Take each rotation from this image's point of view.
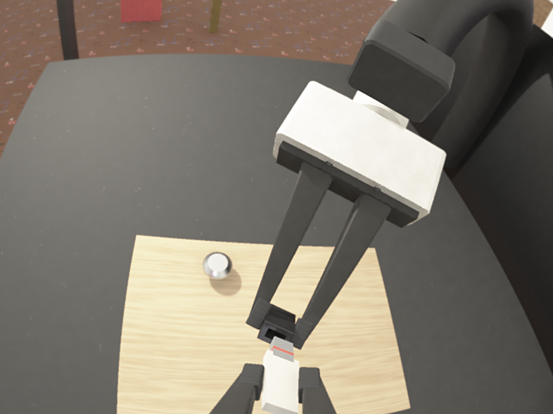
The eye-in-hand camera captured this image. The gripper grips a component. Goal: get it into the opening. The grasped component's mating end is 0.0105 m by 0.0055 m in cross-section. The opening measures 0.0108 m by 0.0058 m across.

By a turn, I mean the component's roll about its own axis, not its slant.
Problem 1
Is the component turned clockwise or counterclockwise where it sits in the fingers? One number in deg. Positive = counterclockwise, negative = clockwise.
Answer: -22
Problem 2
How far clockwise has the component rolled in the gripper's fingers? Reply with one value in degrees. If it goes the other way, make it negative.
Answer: 22
